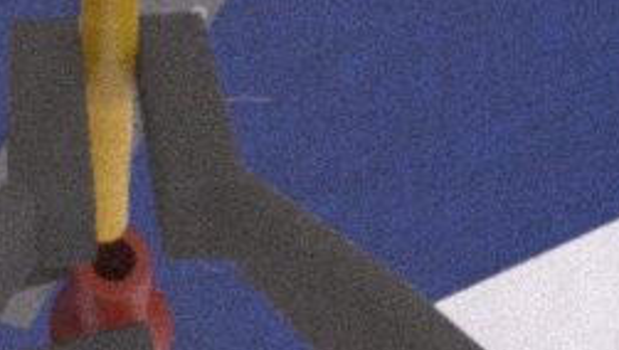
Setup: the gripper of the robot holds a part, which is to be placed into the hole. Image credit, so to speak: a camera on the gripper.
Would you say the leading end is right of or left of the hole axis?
Left
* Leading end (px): (104, 219)
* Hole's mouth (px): (113, 259)
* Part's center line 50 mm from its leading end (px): (108, 82)
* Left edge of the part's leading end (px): (82, 218)
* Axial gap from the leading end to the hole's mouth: 1.56 cm
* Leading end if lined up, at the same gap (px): (115, 225)
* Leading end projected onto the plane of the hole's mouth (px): (103, 254)
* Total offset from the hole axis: 0.19 cm
